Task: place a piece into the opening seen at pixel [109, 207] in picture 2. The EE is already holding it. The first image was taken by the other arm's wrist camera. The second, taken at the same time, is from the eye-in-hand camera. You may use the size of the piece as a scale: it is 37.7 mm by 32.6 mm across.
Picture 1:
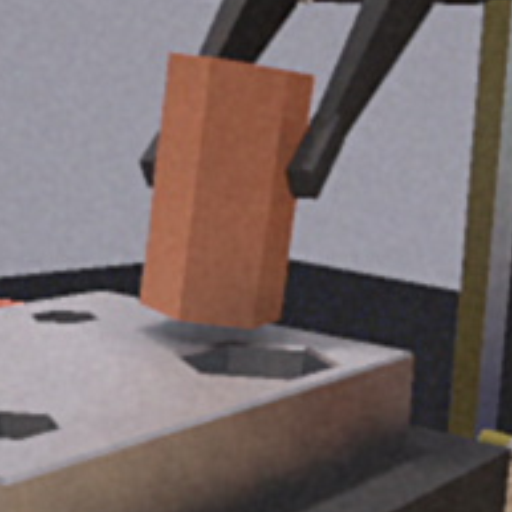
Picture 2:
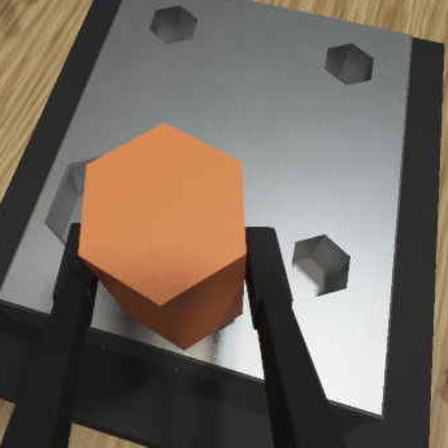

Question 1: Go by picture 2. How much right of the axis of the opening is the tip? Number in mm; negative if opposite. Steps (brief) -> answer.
Tip at (184, 279), opening at (109, 207)
Gap along the axis ≈ 5.1 mm
Pushed straight in, it lands at (184, 284)
Its miss has a component of 67.4 px right
Scale that way ≈ 3.27 px/mm
Offset = 67.4 / 3.27 = 20.6 mm
=> 20.6
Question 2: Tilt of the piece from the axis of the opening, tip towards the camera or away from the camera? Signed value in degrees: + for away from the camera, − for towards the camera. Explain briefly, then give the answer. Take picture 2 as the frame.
If it were straight, the piece would be seen about 15° from end-on
It's seen about 13° from end-on
Its back end leans 15 - 13 = 2° towards the camera, so its tip points away from the camera
=> 2
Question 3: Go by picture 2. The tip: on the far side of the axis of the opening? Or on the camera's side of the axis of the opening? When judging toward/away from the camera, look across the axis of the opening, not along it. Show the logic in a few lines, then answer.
Picture 2: tip at (184, 279), opening at (109, 207)
Picture 1: tip at (210, 311), opening at (256, 359)
Let g be the gap along the axis, d the offset away from picture 2's camera, and s the offset to the right in picture 2
s ≈ 20.6 mm
In picture 2 it looks -25.1 mm out along the axis: 0.37 g + 0.92 d - 0.13 s = -25.1
In picture 1 it looks 12.2 mm out along the axis: 0.97 g - 0.23 d + 0.06 s = 12.2
Solving: g = 5.0 mm, d = -26.4 mm
=> camera's side
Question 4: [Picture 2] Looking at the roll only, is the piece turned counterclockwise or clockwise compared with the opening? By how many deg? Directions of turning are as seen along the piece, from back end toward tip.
counterclockwise, 15°
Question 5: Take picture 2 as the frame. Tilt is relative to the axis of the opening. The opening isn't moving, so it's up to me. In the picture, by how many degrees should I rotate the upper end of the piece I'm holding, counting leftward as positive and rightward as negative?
-6°
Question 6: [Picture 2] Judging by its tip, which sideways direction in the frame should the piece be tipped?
Left
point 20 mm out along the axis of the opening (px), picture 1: (260, 278)
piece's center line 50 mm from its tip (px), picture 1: (235, 122)
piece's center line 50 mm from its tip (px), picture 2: (169, 228)
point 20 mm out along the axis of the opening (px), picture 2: (104, 181)
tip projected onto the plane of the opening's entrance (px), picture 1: (209, 330)
